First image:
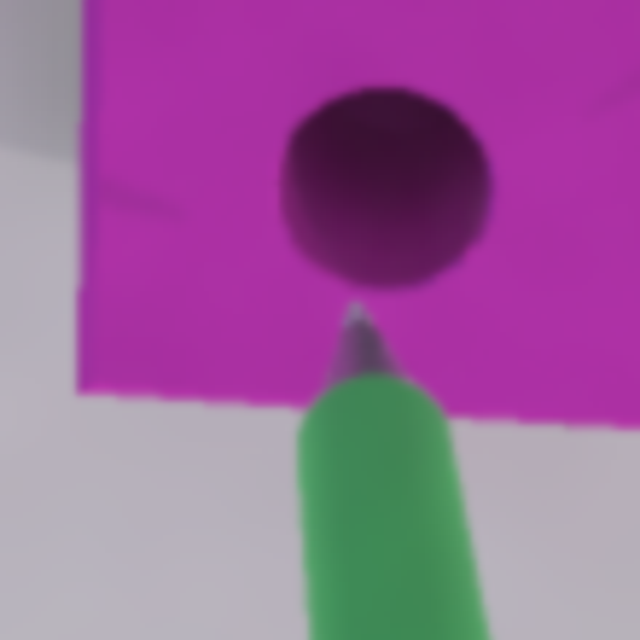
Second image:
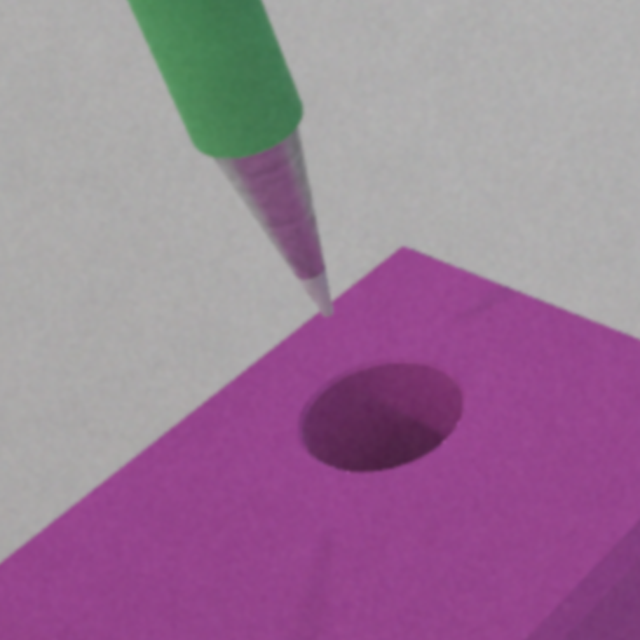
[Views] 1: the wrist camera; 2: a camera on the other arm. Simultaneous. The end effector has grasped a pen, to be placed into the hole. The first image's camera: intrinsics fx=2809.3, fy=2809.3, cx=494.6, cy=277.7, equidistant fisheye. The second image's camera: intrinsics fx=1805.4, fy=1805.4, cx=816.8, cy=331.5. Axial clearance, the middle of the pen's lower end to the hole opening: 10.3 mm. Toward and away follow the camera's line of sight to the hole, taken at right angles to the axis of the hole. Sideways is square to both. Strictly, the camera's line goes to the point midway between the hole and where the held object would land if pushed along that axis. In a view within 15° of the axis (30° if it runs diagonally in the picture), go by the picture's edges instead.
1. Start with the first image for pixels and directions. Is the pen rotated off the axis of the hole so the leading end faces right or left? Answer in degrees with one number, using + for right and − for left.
-5

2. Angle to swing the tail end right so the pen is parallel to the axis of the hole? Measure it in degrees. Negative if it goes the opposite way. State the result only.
-5

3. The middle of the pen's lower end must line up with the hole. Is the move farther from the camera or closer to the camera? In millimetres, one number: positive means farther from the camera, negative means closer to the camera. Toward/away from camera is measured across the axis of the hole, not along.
-6.2

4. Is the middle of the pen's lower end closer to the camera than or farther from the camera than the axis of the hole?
Farther

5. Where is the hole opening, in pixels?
(384, 189)

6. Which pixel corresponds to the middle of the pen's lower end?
(355, 308)

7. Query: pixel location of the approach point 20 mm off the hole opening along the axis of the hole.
(373, 281)

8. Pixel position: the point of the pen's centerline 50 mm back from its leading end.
(396, 615)

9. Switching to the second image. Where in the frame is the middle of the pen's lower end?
(328, 313)

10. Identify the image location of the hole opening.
(382, 412)

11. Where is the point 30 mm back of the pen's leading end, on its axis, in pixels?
(231, 85)

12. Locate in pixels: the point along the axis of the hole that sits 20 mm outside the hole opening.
(338, 265)

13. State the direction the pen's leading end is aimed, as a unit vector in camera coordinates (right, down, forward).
[0.11, 0.70, 0.70]

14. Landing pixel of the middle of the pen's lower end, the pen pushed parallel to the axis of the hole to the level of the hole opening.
(350, 386)

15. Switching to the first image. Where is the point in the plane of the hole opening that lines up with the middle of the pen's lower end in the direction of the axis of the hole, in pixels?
(361, 259)
